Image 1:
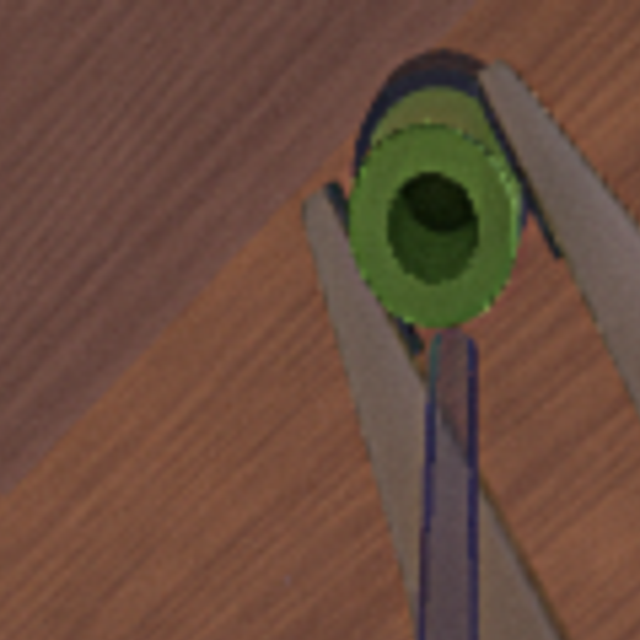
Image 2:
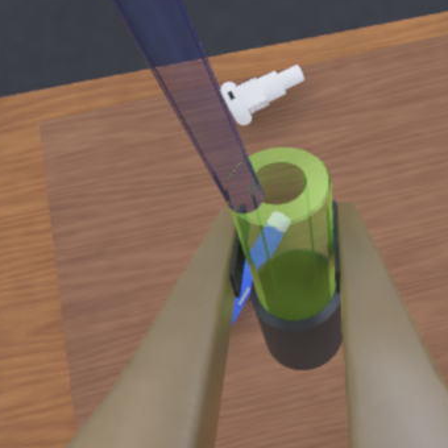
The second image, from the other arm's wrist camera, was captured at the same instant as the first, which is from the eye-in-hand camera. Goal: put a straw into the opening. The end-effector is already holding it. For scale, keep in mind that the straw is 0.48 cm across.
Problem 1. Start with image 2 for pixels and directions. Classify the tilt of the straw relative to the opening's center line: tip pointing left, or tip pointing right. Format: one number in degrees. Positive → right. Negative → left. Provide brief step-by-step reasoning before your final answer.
Tip at x=245, y=197
20 mm back along its center line: x=190, y=85
If it were straight, that would be at x=209, y=63
The difference has a component of 22.7 px left
At about 11.03 px/mm, that's 22.7 / 11.03 = 2.1 mm
Its tail end leans asin(2.1 / 20) = 6° that way, so its tip points right
Answer: 6
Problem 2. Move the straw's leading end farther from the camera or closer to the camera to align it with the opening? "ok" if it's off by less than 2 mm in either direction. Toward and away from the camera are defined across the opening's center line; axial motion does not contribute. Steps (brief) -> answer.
Tip at x=245, y=197, opening at x=278, y=182
Gap along the axis ≈ 7.0 mm
Pushed straight in, it lands at x=254, y=229
Its miss has a component of 40.8 px closer to the camera
Scale that way ≈ 5.3 px/mm
Offset = 40.8 / 5.3 = 7.7 mm
Answer: farther
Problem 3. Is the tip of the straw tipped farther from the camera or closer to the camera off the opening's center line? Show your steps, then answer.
If it were straight, the straw would be seen about 41° from end-on
It's seen about 35° from end-on
Its tail end leans 41 - 35 = 6° closer to the camera, so its tip points farther from the camera
Answer: farther
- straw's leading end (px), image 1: x=453, y=356
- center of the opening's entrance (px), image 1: x=433, y=229
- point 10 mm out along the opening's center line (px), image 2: x=269, y=133
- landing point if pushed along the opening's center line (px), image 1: x=455, y=341
